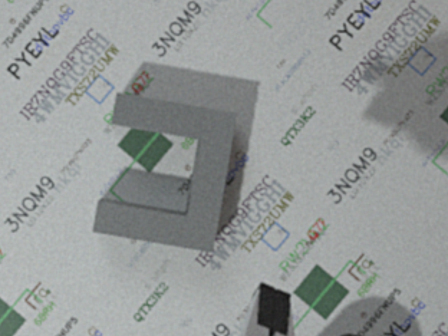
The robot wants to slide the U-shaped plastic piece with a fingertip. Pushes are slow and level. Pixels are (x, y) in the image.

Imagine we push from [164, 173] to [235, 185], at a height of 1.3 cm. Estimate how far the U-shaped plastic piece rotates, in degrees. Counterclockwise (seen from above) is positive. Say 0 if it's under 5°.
0
